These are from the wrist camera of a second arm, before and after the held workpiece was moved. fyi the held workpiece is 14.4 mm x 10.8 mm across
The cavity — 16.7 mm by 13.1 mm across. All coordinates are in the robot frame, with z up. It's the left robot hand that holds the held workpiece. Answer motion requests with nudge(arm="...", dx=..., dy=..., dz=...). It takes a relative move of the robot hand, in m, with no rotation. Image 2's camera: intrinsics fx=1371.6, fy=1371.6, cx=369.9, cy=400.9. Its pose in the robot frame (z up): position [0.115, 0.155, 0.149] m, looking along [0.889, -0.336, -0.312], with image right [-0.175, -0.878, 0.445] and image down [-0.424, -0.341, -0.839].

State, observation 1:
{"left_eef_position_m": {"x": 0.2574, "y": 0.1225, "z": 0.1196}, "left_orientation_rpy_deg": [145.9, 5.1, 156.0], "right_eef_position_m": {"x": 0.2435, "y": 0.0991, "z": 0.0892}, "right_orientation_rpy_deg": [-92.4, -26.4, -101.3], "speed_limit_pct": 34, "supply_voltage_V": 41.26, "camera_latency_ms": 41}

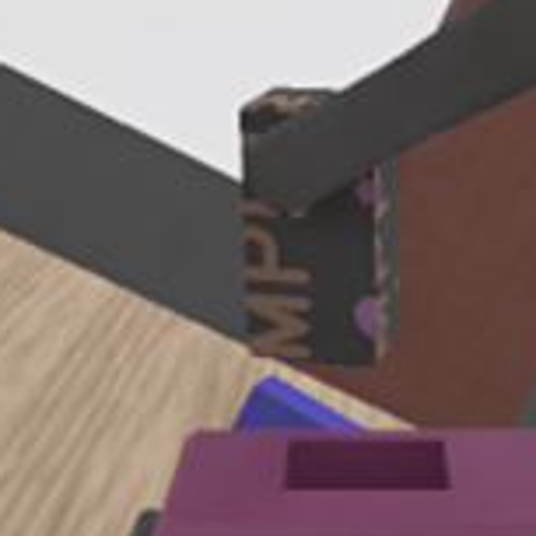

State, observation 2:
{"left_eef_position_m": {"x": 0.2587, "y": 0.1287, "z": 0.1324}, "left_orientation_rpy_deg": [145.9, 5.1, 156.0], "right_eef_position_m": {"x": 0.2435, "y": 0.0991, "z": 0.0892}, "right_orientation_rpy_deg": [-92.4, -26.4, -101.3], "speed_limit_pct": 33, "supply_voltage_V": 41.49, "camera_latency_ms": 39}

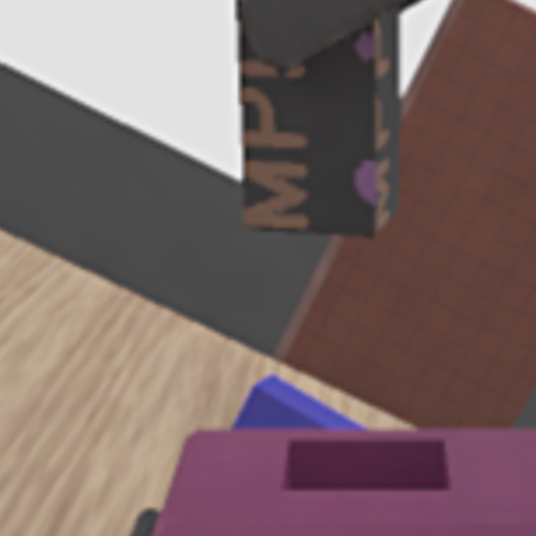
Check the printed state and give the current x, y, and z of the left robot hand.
{"x": 0.2587, "y": 0.1287, "z": 0.1324}
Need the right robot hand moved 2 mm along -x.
nudge(arm="right", dx=-0.0020, dy=0.0000, dz=0.0000)
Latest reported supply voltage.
41.49 V
